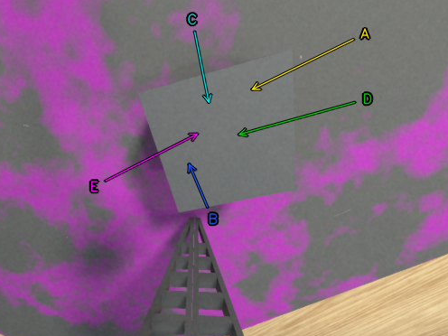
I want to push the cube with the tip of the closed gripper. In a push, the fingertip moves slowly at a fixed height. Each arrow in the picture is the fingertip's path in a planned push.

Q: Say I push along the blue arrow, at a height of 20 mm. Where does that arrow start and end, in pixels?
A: From [207, 207] to [189, 164]

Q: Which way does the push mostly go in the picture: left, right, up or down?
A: up

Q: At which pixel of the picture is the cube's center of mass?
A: [218, 130]

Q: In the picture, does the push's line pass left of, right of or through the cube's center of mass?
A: Left of it

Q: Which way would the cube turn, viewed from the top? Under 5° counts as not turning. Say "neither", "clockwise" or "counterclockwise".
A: clockwise
